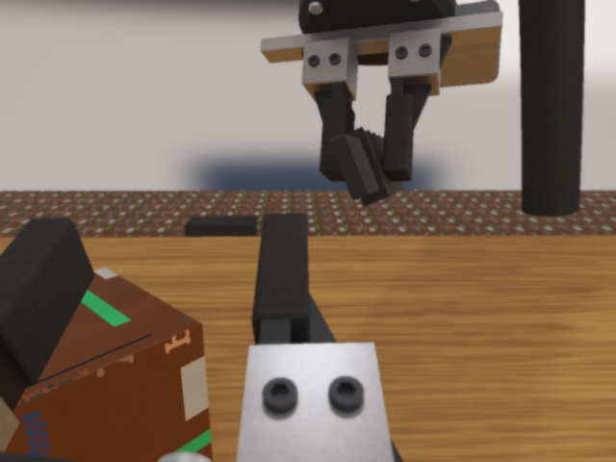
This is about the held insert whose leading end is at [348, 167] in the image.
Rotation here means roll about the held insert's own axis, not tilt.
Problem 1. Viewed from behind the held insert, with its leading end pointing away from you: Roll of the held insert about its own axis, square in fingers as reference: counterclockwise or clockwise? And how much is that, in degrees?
21° clockwise

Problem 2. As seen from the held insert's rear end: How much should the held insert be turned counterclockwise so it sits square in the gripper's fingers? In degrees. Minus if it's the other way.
21

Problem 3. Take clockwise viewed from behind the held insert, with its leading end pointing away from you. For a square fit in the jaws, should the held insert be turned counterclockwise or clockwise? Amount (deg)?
21° counterclockwise
